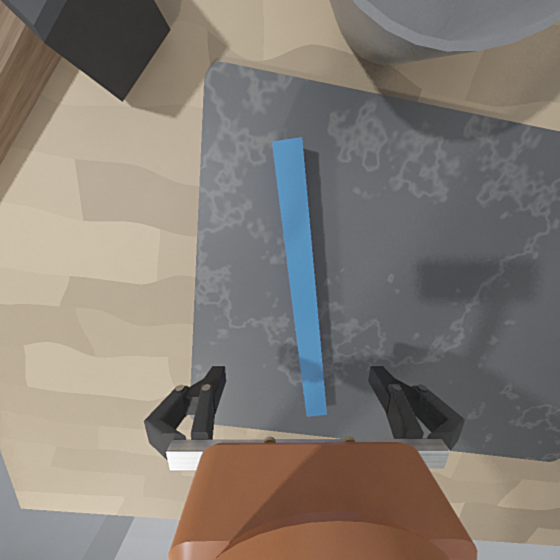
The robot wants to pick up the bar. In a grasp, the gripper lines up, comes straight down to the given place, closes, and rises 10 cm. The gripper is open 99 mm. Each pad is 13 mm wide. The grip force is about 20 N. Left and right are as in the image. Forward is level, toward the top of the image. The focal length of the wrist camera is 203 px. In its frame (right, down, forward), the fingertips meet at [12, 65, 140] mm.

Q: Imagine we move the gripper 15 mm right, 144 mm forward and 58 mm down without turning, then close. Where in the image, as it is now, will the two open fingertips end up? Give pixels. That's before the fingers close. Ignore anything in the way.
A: [249, 162] and [378, 163]

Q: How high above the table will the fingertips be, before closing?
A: 6 mm

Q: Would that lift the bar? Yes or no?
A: Yes

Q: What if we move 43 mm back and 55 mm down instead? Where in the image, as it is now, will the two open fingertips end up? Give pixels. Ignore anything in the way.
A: [242, 369] and [340, 369]

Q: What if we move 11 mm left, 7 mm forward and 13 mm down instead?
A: [214, 353] and [348, 353]

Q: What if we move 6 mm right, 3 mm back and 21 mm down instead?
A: [240, 358] and [364, 358]

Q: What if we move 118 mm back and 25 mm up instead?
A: [229, 531] and [363, 530]

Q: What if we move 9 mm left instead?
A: [212, 374] and [355, 374]

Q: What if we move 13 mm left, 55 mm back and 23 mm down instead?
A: [222, 406] and [335, 406]

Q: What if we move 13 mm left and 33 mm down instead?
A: [219, 345] and [336, 345]
